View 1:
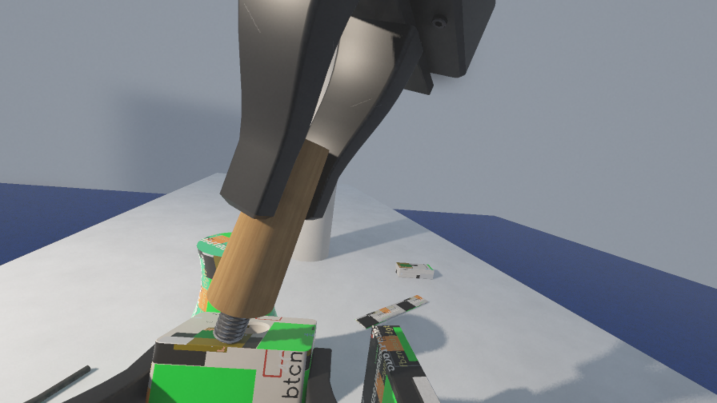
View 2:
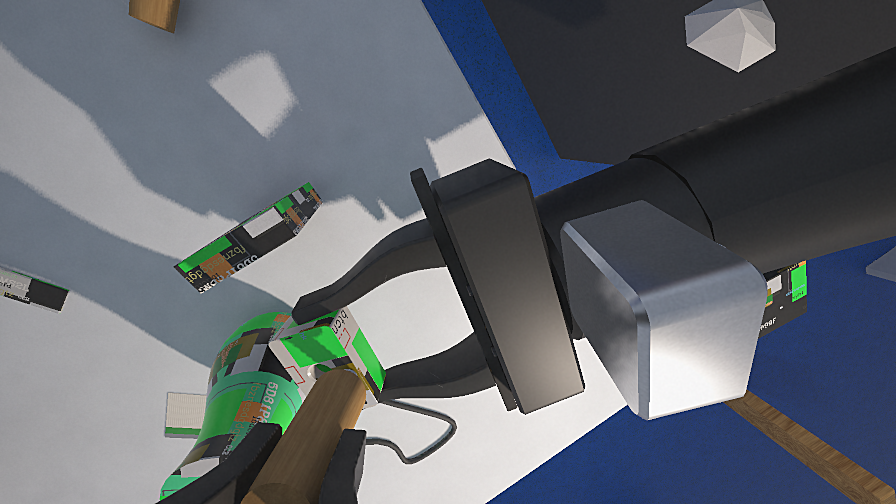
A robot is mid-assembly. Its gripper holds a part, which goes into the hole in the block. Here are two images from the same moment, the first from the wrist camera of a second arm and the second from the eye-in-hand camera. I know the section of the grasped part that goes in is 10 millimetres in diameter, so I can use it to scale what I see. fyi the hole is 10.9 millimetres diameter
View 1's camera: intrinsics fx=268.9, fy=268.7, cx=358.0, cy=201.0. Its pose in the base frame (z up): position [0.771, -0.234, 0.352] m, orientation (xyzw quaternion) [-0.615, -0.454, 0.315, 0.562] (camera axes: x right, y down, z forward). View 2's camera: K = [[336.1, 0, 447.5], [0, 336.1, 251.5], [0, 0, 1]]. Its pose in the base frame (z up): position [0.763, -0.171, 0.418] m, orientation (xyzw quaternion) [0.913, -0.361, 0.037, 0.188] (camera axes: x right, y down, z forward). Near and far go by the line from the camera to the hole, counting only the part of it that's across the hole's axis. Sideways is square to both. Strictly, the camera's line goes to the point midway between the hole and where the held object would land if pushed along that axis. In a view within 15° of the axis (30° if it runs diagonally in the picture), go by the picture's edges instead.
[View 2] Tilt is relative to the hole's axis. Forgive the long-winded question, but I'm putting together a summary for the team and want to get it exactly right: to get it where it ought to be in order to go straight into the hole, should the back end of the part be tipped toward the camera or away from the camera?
Away
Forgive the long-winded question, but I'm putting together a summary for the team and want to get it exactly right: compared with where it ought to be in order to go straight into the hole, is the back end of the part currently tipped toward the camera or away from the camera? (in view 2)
Toward
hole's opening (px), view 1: (252, 327)
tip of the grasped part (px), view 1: (228, 333)
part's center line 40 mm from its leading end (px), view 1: (270, 225)
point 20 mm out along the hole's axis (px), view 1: (259, 274)
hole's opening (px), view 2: (321, 374)
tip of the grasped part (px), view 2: (347, 379)
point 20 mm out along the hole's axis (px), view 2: (301, 412)
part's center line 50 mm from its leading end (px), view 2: (306, 458)
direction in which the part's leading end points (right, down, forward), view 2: [-0.05, -0.10, 0.99]
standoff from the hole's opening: 1.8 mm
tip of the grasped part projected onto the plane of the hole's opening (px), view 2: (348, 376)
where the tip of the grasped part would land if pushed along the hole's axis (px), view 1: (227, 339)
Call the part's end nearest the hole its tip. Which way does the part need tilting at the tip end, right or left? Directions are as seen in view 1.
Right
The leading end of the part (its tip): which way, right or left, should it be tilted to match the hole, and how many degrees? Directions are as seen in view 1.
Right, 12°
